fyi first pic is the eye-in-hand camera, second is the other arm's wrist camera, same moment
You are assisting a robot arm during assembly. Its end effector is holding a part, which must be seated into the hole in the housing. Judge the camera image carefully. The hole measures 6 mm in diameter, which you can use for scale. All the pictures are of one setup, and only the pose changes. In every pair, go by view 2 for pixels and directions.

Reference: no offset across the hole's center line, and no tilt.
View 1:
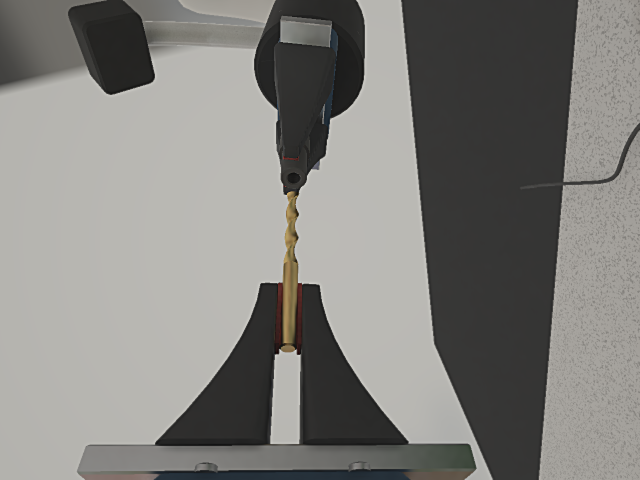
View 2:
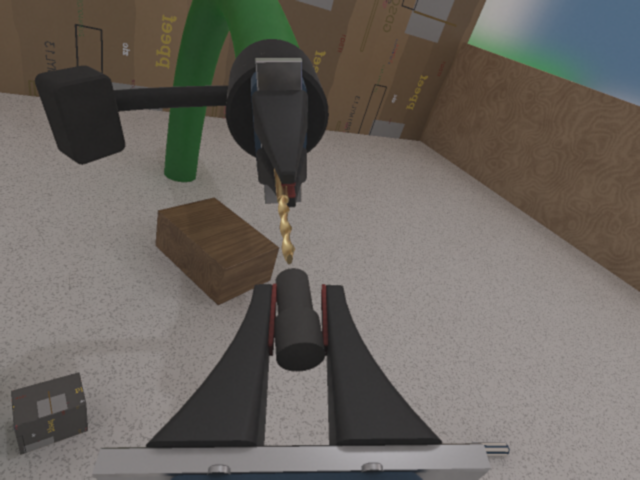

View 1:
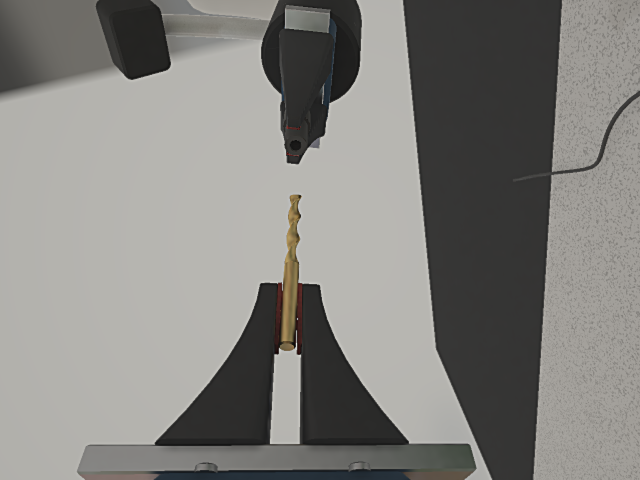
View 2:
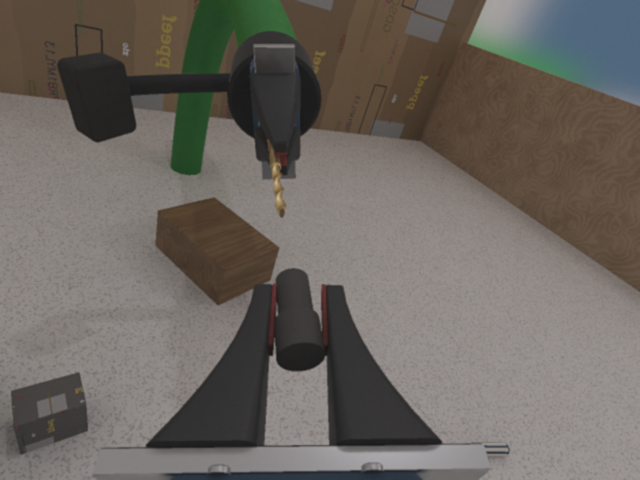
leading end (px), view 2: [282, 213]
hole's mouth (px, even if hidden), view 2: [292, 279]

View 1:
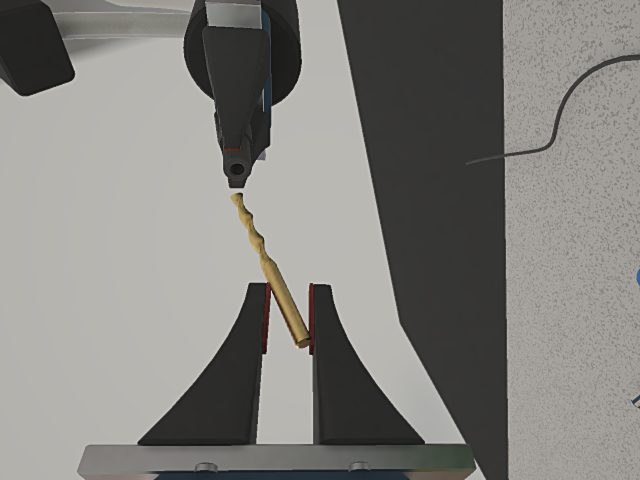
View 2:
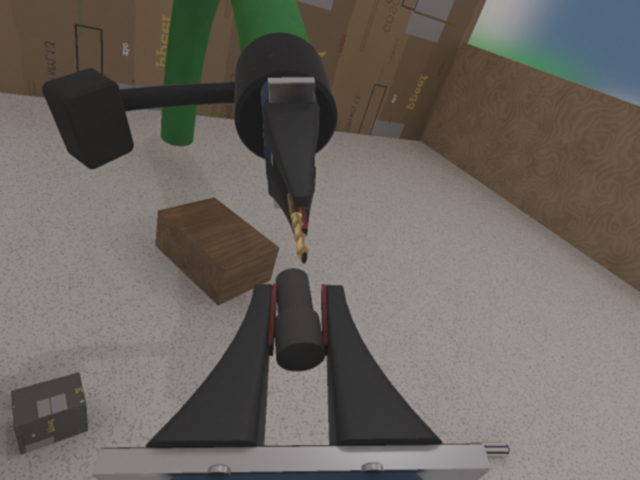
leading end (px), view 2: [304, 257]
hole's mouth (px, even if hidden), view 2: [292, 279]

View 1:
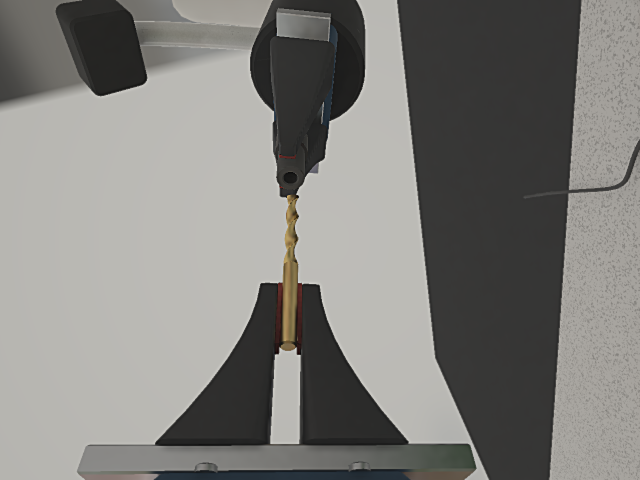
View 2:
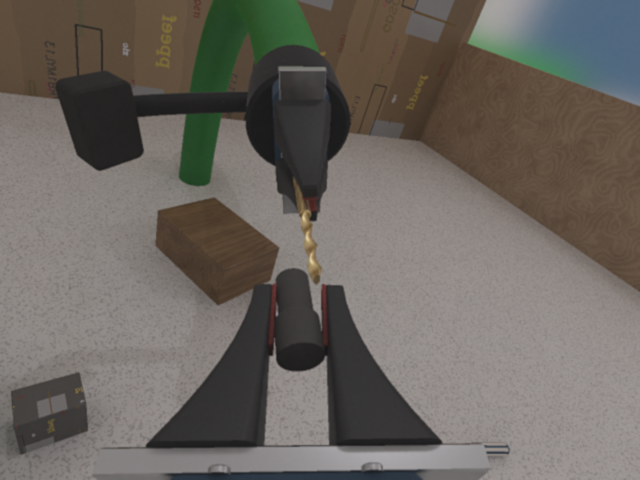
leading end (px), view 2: [316, 279]
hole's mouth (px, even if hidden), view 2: [292, 279]

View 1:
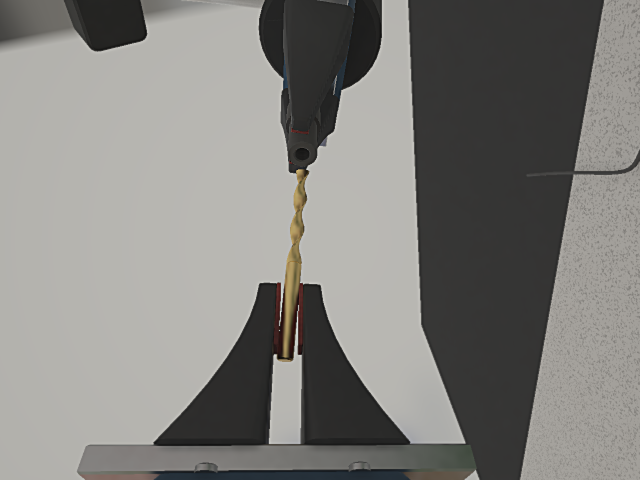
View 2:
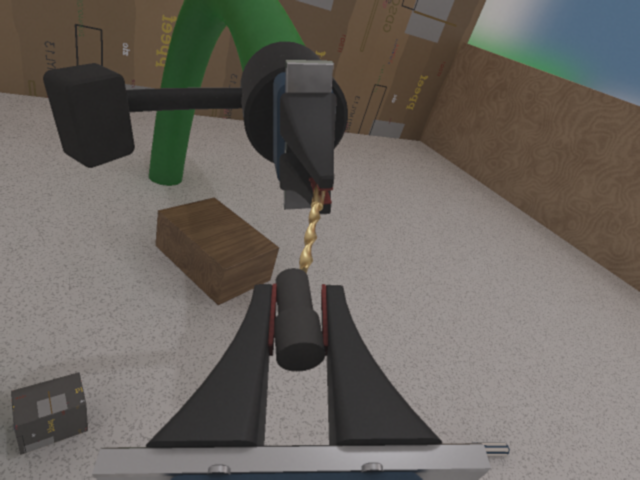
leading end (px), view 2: [303, 271]
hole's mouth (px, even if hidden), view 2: [292, 279]
